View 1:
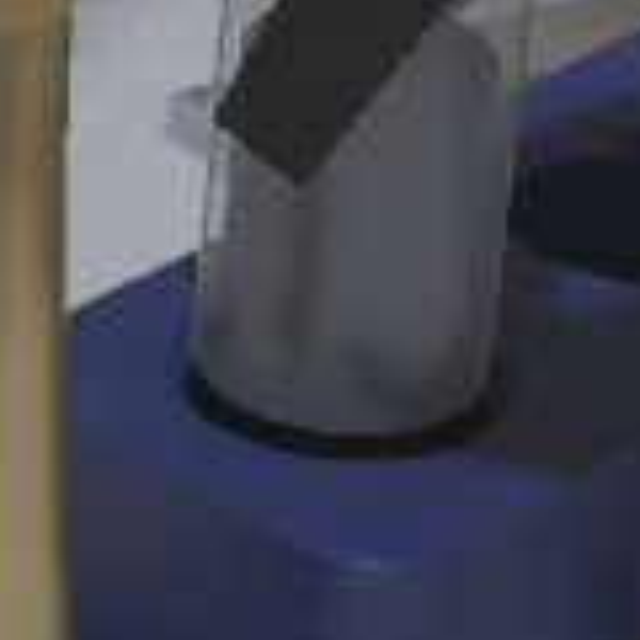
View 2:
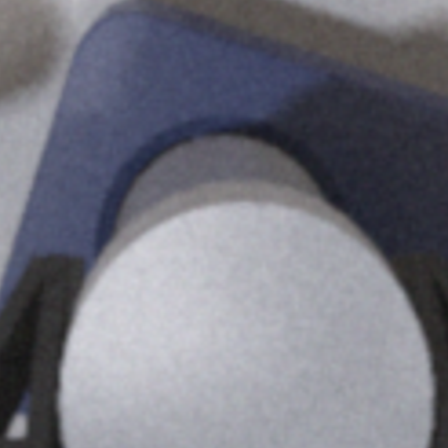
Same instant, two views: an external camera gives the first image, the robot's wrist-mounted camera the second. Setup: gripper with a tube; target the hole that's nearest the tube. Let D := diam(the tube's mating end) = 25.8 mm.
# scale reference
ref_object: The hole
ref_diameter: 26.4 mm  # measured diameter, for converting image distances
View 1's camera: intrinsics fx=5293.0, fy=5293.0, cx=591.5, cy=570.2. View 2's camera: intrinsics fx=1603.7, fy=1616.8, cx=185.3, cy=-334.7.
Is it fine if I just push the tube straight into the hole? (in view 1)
Yes. It's lined up and straight, so slide it straight in.
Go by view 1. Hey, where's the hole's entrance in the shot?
(338, 369)
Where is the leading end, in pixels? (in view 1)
(338, 366)
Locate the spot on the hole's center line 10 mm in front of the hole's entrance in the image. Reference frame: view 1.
(348, 268)
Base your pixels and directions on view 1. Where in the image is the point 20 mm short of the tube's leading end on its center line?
(359, 161)
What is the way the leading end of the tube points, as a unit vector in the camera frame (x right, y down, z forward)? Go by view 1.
[-0.12, 0.85, 0.52]
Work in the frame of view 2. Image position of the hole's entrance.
(224, 249)
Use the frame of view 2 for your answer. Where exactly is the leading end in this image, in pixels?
(224, 249)
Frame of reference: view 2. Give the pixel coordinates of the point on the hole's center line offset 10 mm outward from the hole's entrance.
(226, 270)
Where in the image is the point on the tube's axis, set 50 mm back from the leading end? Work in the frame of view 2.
(244, 381)
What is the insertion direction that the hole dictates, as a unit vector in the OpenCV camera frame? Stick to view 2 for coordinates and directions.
[0.00, 0.14, 0.99]
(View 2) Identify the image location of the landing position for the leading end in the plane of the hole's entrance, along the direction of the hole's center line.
(224, 249)
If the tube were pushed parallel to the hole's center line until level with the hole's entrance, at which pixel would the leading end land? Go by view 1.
(338, 369)
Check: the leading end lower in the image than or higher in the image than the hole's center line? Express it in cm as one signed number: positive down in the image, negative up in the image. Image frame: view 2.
-0.01
